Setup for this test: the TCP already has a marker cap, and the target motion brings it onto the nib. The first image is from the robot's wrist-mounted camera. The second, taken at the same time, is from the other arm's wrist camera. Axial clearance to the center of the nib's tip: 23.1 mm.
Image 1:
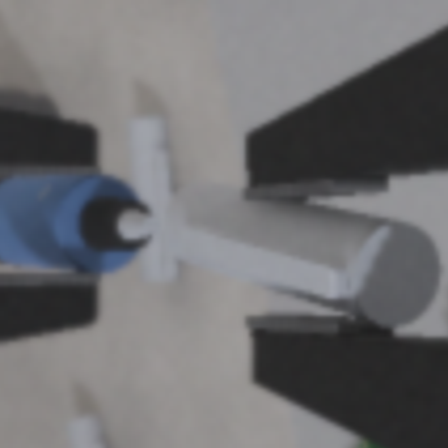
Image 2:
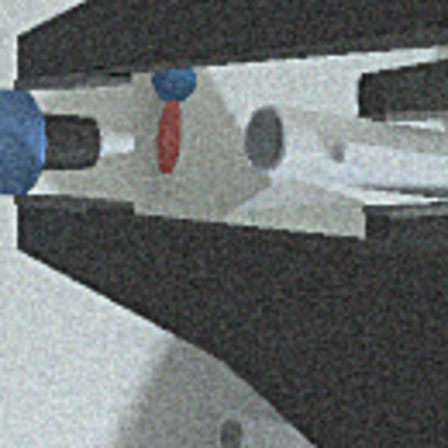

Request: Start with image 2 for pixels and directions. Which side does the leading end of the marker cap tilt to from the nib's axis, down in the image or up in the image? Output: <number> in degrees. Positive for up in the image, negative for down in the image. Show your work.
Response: Leading end at (263, 138)
30 mm back along its center line: (407, 160)
If it were straight, that would be at (409, 140)
The difference has a component of 19.7 px down in the image
At about 5.78 px/mm, that's 19.7 / 5.78 = 3.4 mm
Its tail end leans asin(3.4 / 30) = 7° that way, so its leading end points up in the image
Answer: +7
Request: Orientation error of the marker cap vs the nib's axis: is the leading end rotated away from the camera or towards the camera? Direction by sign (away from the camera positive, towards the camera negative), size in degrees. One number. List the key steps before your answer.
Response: Leading end at (263, 138)
30 mm back along its center line: (407, 160)
If it were straight, that would be at (409, 140)
The difference has a component of 2.3 px away from the camera
At about 4.13 px/mm, that's 2.3 / 4.13 = 0.6 mm
Its tail end leans asin(0.6 / 30) = 1° that way, so its leading end points towards the camera
Answer: -1
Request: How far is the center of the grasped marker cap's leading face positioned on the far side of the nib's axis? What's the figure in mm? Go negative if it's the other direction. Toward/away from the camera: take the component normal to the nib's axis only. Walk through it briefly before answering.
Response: Image 2: leading end at (263, 138), nib at (130, 142)
Image 1: leading end at (199, 222), nib at (151, 225)
Let g be the gap along the axis, d the offset away from image 2's camera, and s the offset downward in image 2
s ≈ -0.9 mm
In image 2 it looks 21.9 mm out along the axis: 0.87 g - 0.49 d = 21.9
In image 1 it looks 6.7 mm out along the axis: 0.44 g + 0.9 d + 0.04 s = 6.7
Solving: g = 23.0 mm, d = -3.8 mm
Answer: -3.8
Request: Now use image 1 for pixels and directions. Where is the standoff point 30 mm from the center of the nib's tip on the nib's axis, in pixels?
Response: (246, 229)
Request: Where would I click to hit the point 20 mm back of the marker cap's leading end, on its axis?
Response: (273, 241)
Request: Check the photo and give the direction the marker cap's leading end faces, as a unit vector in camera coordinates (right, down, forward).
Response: [-0.40, -0.06, 0.91]
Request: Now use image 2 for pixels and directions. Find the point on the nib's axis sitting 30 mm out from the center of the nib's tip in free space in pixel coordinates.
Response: (285, 144)
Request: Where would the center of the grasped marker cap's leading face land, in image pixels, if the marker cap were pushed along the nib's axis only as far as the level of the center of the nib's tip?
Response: (141, 137)
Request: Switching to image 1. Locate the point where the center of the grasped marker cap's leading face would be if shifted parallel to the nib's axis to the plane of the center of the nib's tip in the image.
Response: (130, 220)
